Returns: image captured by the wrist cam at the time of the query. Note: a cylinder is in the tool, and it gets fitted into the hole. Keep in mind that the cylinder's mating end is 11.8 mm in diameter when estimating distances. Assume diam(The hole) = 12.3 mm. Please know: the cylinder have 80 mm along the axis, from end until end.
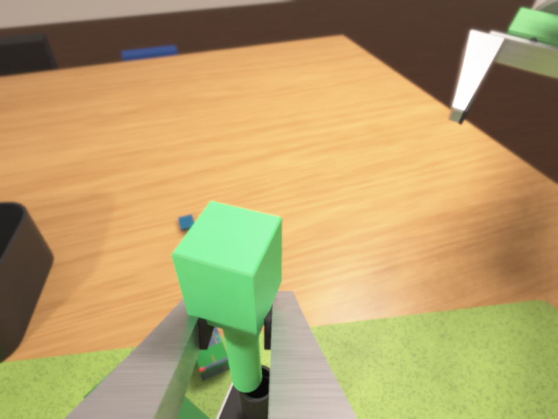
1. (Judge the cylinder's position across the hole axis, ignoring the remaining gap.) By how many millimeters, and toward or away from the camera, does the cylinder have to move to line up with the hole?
2.7 mm toward the camera.

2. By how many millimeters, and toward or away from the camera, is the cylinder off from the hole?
2.7 mm away from the camera.

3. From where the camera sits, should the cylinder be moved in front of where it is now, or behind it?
in front

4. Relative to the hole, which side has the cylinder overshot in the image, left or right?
Left
